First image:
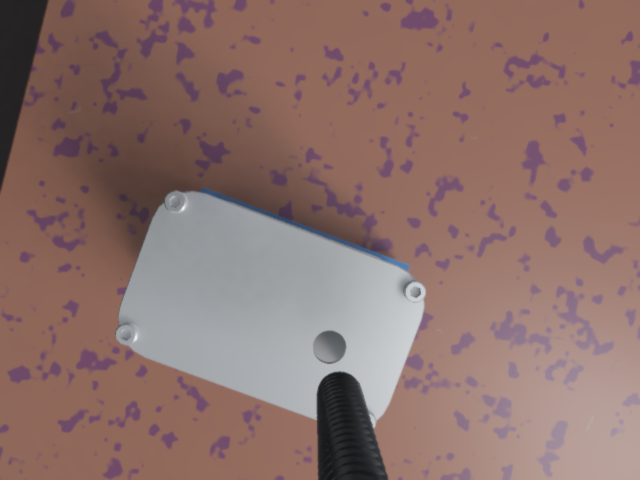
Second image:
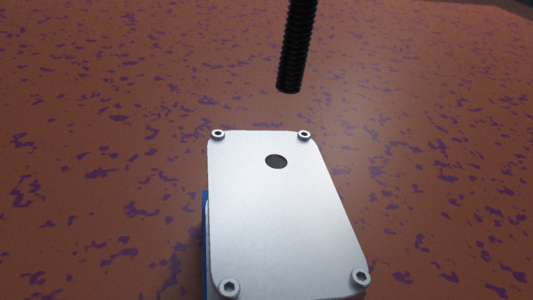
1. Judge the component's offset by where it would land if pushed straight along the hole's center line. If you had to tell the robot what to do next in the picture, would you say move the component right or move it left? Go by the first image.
I'd say move it left.
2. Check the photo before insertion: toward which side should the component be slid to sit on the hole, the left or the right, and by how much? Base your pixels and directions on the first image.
The left, 0.7 mm
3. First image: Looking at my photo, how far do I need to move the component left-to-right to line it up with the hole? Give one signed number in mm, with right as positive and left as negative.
-0.7 mm
